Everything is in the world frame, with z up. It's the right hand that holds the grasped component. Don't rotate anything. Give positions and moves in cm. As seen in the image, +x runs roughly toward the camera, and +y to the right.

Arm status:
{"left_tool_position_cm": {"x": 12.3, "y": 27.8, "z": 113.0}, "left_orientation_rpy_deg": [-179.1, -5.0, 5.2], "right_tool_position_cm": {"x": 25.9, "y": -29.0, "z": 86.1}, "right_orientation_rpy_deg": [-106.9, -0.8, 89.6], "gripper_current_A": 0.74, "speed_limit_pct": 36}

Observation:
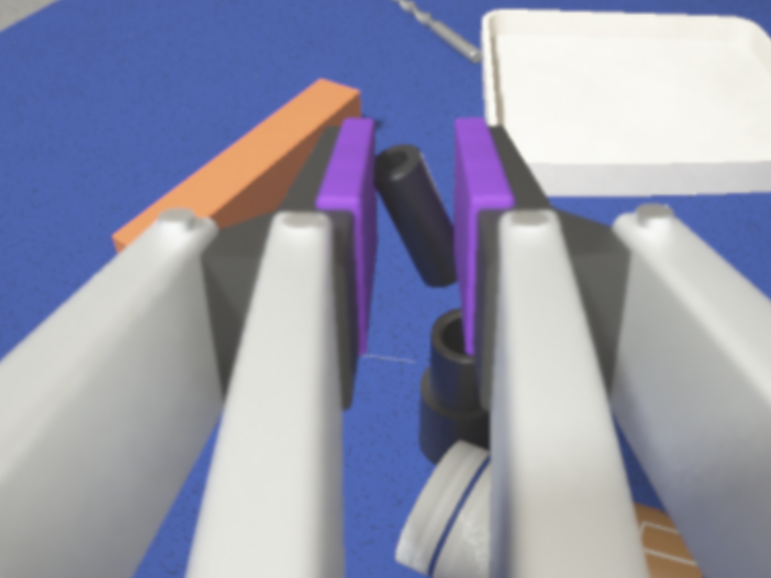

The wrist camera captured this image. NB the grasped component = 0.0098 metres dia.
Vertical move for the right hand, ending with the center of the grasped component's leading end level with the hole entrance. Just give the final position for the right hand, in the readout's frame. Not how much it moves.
{"x": 25.9, "y": -29.0, "z": 83.7}
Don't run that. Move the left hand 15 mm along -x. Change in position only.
{"x": -1.5, "y": 0.0, "z": 0.0}
